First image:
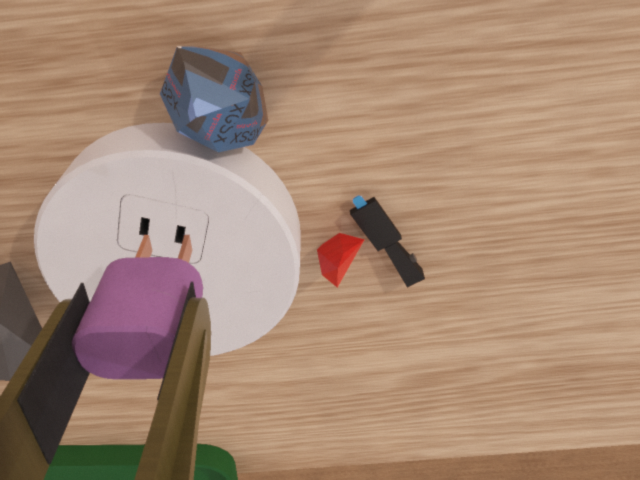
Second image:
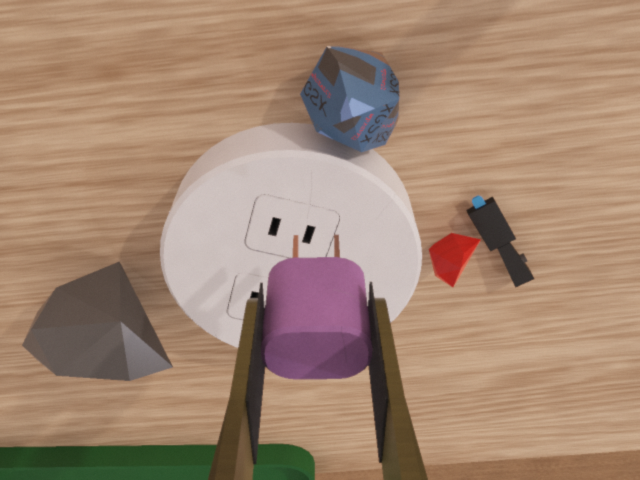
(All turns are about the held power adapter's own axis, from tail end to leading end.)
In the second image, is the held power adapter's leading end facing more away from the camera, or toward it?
Away
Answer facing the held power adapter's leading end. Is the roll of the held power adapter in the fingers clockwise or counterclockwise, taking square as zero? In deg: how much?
0 deg
